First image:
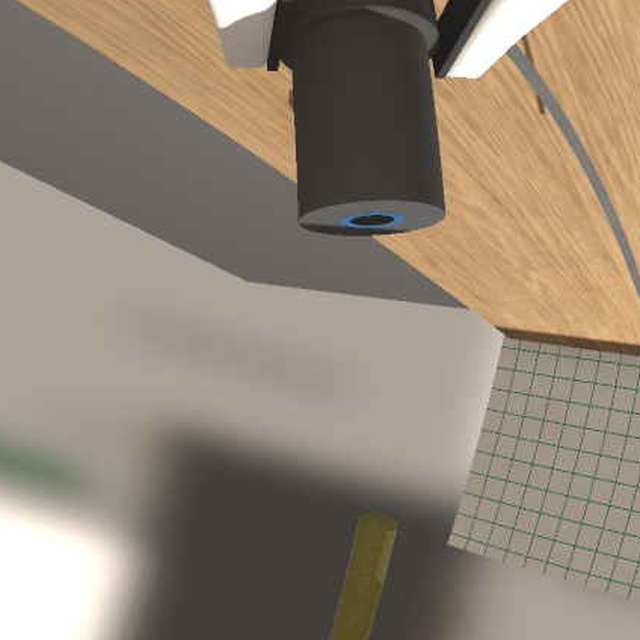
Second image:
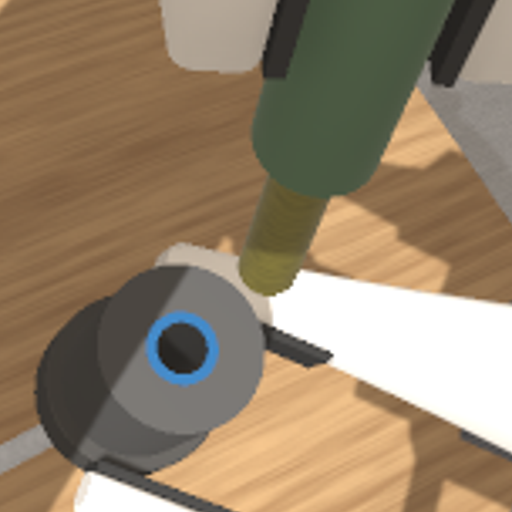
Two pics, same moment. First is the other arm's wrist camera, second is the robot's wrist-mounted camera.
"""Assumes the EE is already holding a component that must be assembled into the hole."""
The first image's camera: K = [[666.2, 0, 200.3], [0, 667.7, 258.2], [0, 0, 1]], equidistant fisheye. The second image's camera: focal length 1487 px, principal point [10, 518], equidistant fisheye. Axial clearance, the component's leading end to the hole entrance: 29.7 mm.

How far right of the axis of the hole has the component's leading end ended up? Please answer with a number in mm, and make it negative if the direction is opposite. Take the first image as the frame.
0

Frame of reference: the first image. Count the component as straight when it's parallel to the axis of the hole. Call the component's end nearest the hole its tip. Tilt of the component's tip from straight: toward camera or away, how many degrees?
Toward, 8°

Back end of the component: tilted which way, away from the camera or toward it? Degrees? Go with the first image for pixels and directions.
Away from the camera, 8°

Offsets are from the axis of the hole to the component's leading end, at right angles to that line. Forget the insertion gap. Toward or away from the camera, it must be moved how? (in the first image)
Toward the camera

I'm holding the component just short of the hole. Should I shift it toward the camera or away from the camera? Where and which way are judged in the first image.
I should shift it toward the camera.

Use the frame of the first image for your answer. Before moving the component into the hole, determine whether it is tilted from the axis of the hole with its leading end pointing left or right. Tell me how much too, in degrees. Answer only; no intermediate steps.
Right, 11 degrees

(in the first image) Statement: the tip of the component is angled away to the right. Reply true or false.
true
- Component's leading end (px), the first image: [379, 517]
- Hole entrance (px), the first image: [372, 220]
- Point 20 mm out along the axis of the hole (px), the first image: [378, 423]
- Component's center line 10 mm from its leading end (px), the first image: [358, 604]
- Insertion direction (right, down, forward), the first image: [0.00, -0.98, 0.18]
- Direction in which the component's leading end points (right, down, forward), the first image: [0.15, -0.99, 0.00]
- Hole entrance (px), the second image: [182, 348]
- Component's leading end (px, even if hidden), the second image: [266, 272]
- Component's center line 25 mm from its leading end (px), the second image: [341, 73]
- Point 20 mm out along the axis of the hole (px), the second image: [247, 301]
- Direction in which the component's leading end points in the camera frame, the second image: [0.00, 0.26, 0.97]
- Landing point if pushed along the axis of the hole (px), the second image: [165, 348]
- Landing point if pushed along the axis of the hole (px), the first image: [374, 223]

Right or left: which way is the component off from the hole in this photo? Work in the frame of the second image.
It's off to the left.

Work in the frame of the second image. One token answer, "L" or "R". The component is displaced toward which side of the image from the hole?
L
